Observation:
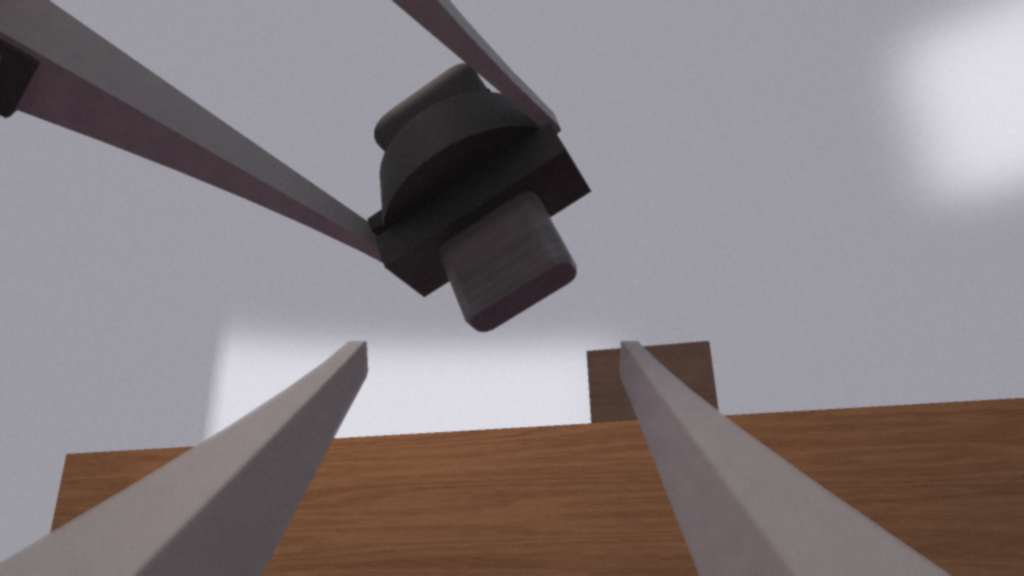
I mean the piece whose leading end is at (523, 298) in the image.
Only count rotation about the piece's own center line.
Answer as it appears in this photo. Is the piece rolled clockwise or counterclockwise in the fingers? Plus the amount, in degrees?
16° clockwise
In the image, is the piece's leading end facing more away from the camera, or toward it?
Toward
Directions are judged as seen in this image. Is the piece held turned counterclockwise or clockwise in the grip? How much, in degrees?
16° clockwise
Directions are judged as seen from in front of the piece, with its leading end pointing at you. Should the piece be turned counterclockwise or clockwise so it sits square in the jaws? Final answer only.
Counterclockwise
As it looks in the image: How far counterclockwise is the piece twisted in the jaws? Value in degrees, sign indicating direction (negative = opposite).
-16
